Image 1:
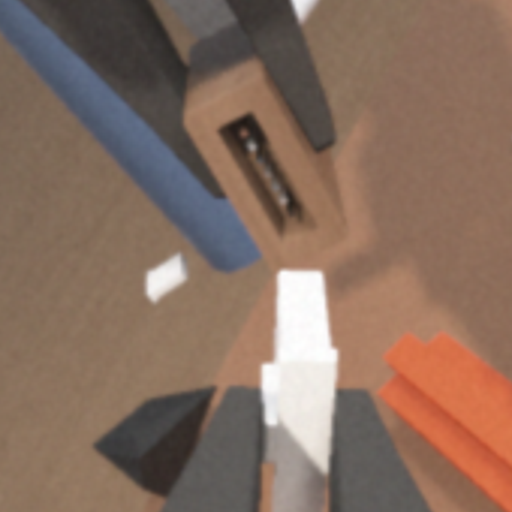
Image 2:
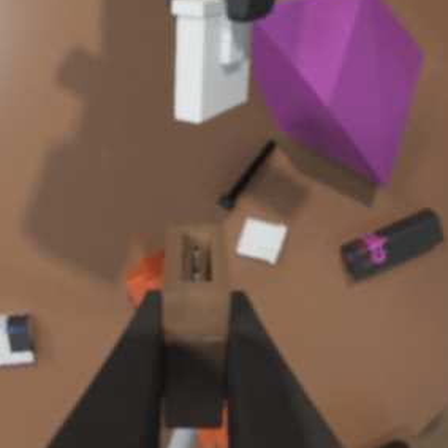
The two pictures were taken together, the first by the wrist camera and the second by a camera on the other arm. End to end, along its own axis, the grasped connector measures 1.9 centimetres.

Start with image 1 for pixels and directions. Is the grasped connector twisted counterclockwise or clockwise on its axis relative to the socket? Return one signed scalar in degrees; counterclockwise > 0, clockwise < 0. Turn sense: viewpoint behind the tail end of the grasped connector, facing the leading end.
-30
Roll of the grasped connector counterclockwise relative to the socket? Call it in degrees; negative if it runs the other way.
-30
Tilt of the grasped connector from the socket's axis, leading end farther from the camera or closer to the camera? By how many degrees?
0 degrees
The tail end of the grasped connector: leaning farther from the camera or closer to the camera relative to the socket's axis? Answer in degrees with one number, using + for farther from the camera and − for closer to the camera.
0
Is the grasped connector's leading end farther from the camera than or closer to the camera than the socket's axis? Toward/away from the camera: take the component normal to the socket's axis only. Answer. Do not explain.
farther
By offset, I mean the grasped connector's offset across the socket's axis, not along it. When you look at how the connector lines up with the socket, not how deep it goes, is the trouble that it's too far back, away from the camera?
Yes
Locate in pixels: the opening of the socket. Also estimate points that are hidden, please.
(268, 179)
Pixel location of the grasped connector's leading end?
(296, 341)
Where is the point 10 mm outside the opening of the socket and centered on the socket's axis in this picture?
(271, 214)
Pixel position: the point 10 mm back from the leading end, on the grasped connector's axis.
(299, 393)
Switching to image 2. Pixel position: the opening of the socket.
(196, 255)
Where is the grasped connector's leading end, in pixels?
(212, 109)
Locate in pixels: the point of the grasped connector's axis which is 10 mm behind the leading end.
(215, 50)
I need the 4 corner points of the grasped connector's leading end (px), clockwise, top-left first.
(174, 119), (224, 97), (247, 101), (199, 124)
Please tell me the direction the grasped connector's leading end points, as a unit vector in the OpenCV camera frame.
[-0.02, 0.83, 0.55]
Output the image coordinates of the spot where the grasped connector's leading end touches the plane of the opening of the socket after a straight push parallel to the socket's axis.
(209, 231)
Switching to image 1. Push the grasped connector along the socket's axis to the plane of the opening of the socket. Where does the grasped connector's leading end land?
(286, 247)
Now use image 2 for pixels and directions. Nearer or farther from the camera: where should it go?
nearer
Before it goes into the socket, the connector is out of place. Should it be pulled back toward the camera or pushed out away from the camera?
Pulled back
